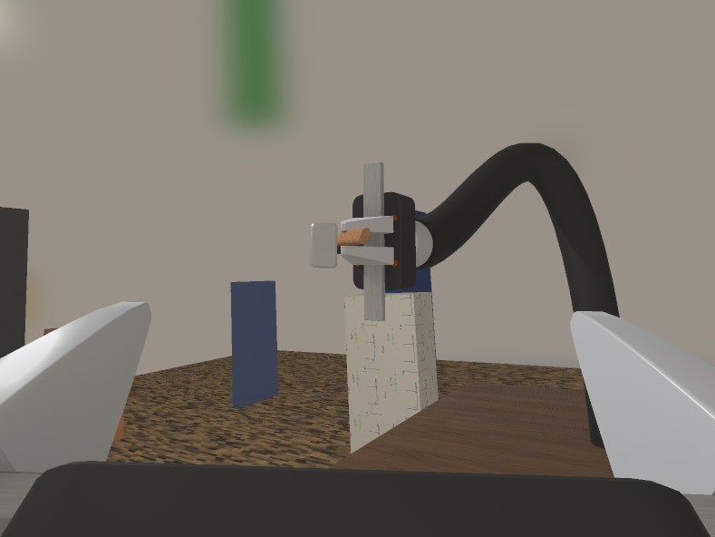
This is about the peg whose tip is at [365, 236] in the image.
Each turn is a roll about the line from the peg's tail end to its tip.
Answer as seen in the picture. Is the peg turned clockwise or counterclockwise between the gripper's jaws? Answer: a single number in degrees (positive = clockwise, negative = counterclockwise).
+25

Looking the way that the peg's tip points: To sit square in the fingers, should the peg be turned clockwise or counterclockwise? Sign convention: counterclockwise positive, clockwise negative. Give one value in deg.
-25
